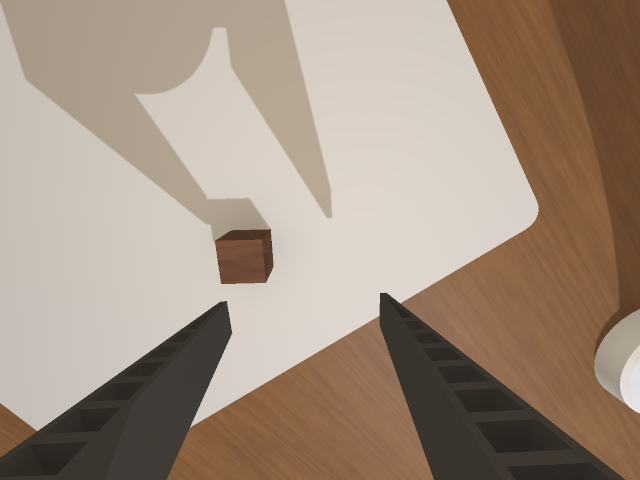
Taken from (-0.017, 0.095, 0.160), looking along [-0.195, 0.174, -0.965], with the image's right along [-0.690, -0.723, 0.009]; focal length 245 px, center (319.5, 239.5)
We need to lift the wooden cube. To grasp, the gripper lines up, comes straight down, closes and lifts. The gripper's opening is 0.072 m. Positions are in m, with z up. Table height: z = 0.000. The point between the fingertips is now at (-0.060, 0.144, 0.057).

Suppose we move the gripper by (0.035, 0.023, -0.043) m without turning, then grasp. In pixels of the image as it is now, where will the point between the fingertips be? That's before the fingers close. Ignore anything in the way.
(244, 263)

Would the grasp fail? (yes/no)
no

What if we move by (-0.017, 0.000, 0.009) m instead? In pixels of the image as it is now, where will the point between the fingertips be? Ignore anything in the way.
(329, 347)

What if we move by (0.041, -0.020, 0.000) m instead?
(271, 224)
